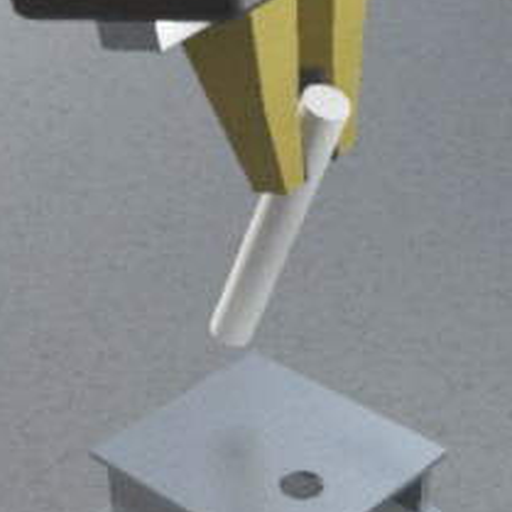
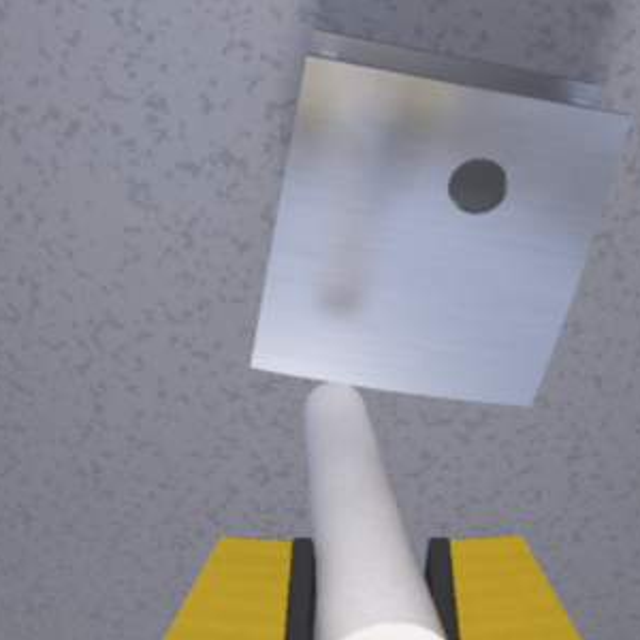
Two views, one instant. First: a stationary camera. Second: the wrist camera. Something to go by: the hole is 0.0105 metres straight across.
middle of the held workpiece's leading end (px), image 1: (230, 330)
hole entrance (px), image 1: (302, 484)
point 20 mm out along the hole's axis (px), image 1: (302, 415)
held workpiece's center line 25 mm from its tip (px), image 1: (258, 264)
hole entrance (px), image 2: (478, 186)
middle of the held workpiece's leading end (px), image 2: (334, 410)
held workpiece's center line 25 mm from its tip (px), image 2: (344, 460)
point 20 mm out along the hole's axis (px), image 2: (497, 240)
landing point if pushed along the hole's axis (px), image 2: (337, 352)
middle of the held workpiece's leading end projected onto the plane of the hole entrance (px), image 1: (232, 387)
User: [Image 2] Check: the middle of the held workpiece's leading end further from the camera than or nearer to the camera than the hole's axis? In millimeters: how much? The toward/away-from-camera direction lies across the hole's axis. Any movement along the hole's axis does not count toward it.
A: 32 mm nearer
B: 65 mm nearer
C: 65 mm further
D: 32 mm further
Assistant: D
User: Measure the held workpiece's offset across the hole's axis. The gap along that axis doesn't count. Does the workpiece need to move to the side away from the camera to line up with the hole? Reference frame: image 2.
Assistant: No
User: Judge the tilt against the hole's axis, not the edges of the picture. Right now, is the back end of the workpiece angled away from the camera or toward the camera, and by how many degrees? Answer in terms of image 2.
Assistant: Toward the camera, 23 degrees
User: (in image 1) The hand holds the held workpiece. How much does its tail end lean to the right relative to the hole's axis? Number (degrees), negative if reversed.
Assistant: 17
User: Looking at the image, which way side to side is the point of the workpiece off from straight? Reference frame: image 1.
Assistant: Left
